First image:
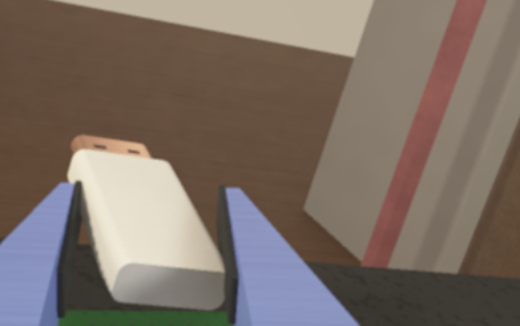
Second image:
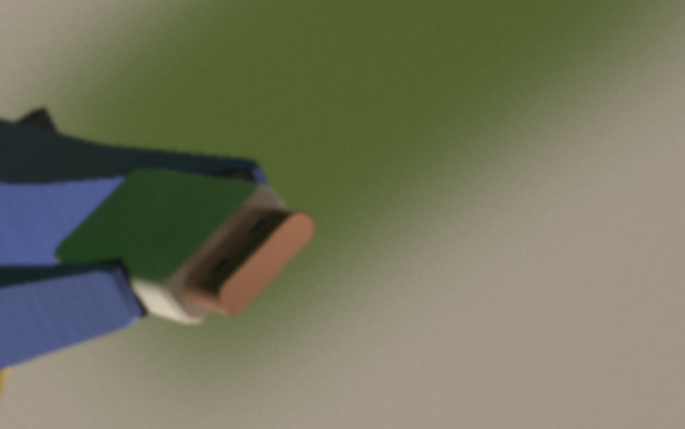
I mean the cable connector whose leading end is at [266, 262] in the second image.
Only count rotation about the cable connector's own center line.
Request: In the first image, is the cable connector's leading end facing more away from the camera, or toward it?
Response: away
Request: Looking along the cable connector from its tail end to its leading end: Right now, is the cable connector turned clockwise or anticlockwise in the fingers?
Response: clockwise
